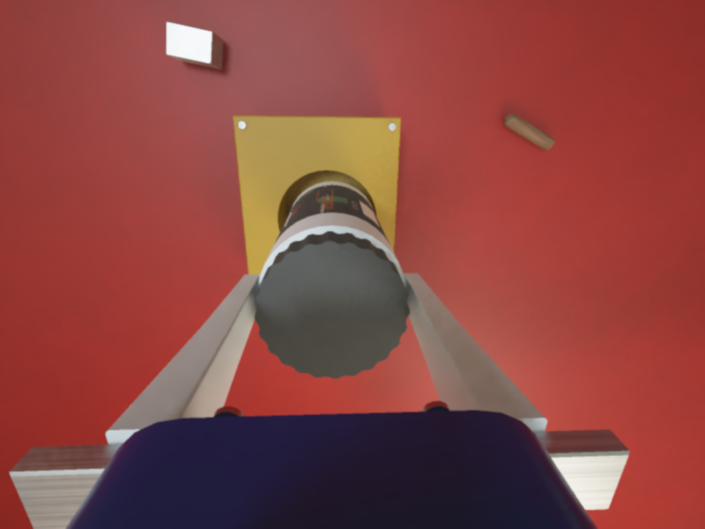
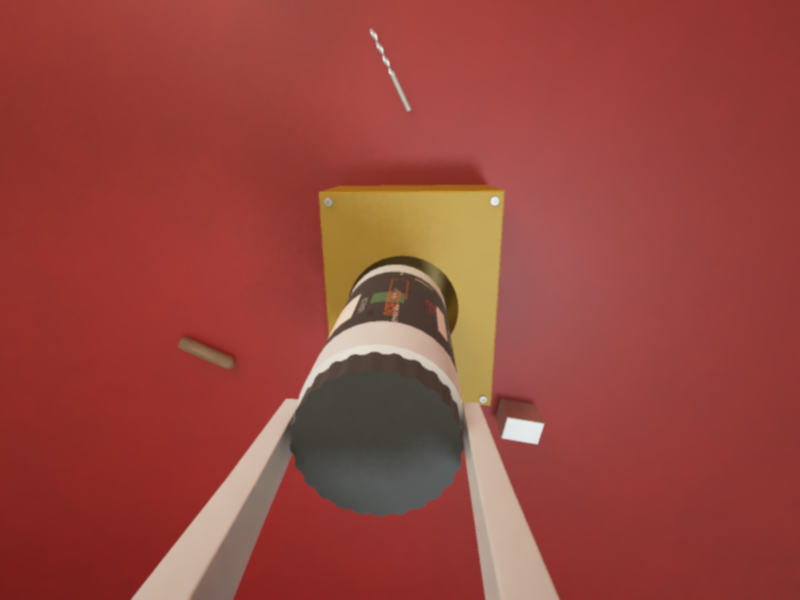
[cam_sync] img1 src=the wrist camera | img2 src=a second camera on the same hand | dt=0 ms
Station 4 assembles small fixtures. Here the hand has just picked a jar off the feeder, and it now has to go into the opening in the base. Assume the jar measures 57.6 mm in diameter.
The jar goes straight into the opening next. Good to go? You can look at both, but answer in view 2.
Yes. It's lined up and straight, so guide it straight in.
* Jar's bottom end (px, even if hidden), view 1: (332, 224)
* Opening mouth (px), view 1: (327, 220)
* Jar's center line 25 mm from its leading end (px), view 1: (332, 234)
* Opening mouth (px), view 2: (402, 310)
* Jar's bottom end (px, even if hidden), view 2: (397, 311)
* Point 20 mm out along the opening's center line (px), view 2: (401, 322)
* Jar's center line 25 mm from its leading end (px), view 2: (394, 326)
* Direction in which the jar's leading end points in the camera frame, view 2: [0.05, -0.32, 0.95]
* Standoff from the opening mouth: 4.8 mm
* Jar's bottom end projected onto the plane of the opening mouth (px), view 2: (397, 308)
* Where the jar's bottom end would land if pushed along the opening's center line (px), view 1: (332, 222)
